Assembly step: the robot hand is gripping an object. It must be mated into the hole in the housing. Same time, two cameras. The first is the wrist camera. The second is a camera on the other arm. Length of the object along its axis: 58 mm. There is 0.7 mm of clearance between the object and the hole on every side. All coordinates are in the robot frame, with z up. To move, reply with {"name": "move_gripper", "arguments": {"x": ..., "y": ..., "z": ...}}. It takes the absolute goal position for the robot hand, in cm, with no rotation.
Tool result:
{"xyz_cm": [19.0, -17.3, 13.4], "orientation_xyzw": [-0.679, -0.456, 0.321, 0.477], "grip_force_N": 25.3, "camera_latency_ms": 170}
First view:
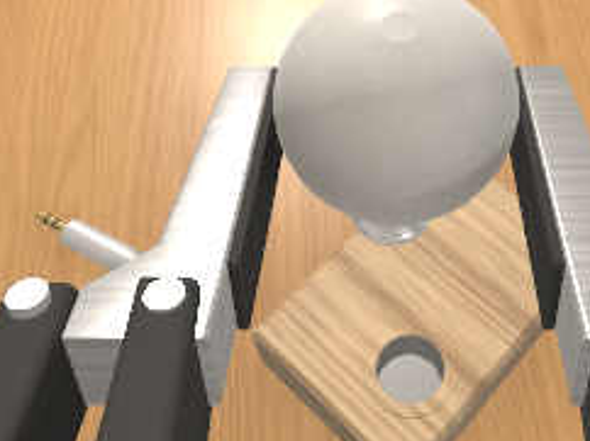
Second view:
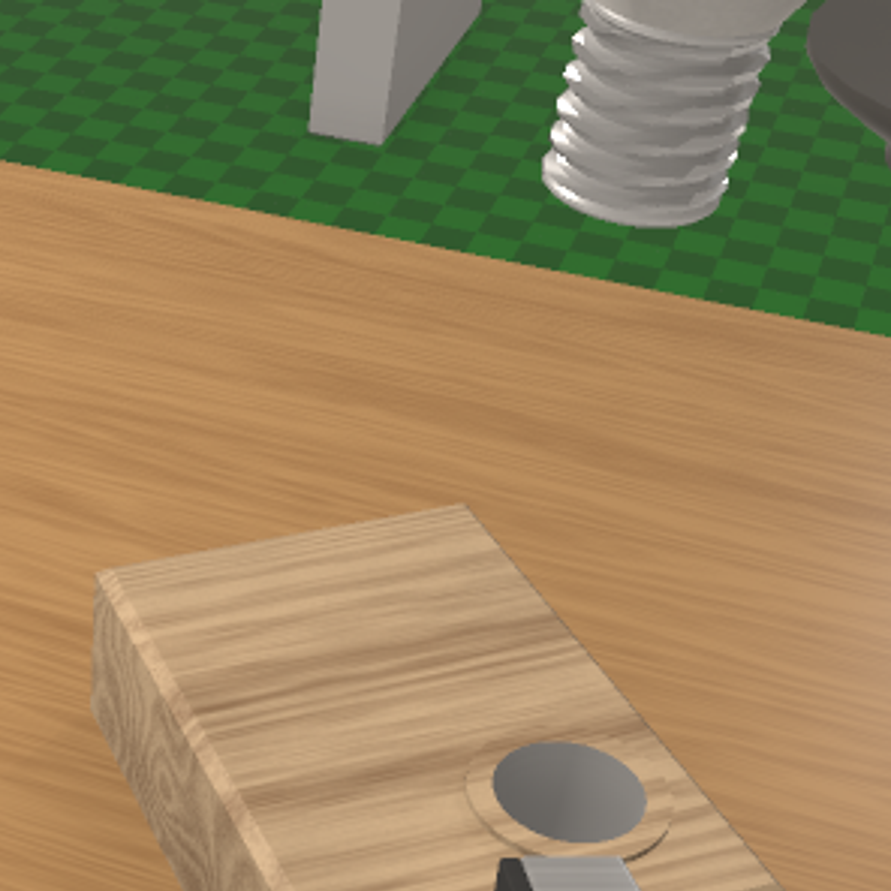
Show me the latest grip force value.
25.3 N
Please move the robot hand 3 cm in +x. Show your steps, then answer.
Now at [19.0, -17.3, 13.4]
Move by [3.0, 0.0, 0.0]
x: 19.0 + 3.0 = 22.0
y: -17.3 + 0.0 = -17.3
z: 13.4 + 0.0 = 13.4
Answer: {"name": "move_gripper", "arguments": {"x": 22.0, "y": -17.3, "z": 13.4}}
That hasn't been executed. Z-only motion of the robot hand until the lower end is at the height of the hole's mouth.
{"name": "move_gripper", "arguments": {"x": 19.0, "y": -17.3, "z": 5.9}}
